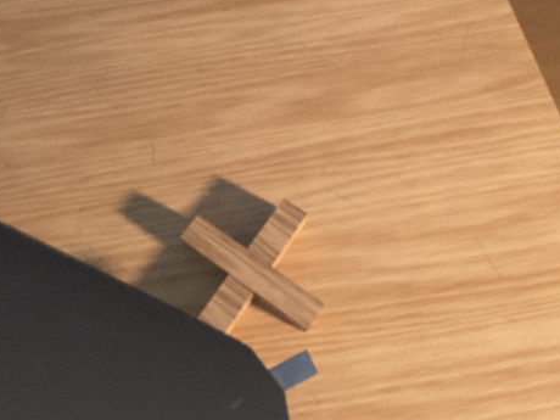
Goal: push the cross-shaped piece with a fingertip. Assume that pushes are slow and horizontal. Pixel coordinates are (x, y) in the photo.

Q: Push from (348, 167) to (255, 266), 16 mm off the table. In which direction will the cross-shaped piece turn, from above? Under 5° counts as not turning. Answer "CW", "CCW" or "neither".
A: neither
